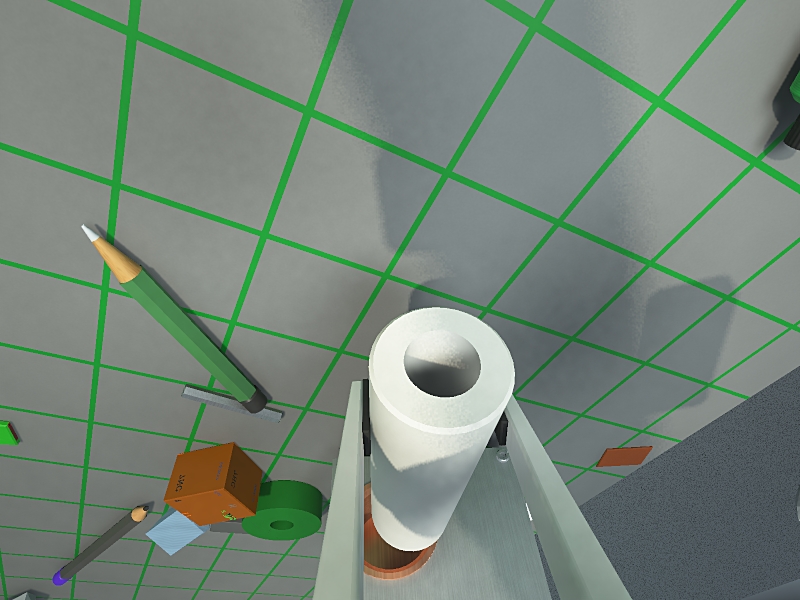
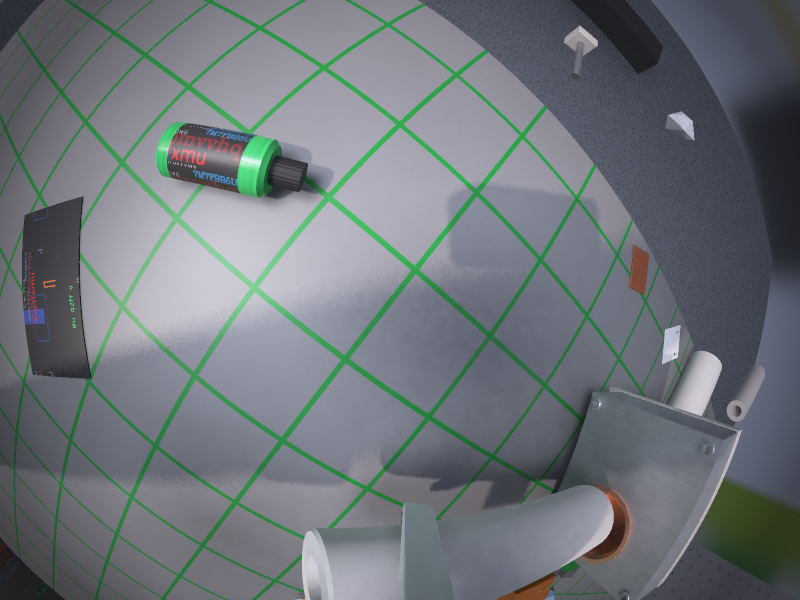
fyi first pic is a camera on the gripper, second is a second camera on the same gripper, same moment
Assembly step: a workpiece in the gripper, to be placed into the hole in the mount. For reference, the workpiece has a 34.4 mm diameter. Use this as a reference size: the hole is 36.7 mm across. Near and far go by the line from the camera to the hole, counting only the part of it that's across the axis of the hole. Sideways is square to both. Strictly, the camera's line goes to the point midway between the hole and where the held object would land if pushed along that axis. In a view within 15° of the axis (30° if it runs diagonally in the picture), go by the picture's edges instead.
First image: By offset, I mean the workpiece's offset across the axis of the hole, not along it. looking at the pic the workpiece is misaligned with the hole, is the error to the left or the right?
to the right
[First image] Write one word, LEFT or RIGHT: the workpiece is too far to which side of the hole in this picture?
RIGHT
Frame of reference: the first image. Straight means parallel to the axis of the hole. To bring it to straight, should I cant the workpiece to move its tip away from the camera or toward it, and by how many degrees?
Tip toward the camera, 9°
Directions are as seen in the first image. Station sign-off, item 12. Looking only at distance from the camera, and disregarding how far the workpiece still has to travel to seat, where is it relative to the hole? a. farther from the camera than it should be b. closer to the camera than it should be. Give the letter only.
a
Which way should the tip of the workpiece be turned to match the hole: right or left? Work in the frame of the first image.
Right
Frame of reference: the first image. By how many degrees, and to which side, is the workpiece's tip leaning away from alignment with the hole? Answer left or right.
3 degrees, left
